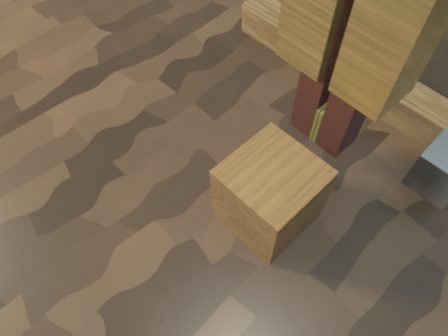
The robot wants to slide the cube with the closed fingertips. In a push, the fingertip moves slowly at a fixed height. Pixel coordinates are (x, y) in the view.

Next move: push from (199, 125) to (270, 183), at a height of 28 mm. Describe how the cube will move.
It slides along with almost no turn.
